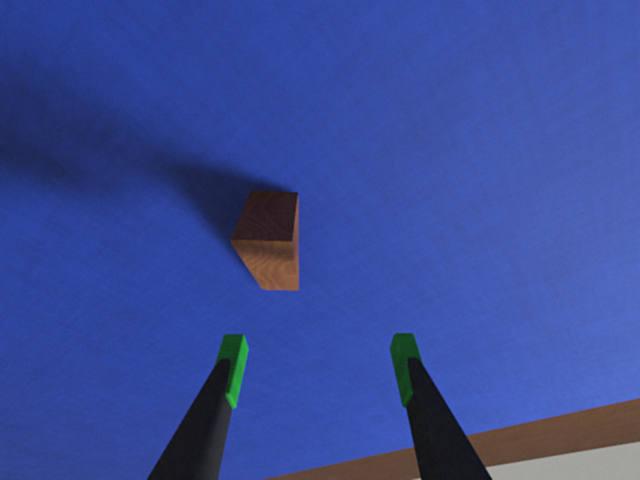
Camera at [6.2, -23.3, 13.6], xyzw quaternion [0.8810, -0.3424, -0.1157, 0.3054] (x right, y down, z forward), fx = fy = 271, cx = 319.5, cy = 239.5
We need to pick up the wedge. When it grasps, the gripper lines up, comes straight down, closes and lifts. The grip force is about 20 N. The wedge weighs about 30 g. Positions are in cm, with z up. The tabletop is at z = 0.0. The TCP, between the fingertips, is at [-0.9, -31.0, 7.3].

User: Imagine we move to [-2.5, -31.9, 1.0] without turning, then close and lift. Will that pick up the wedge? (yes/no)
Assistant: no
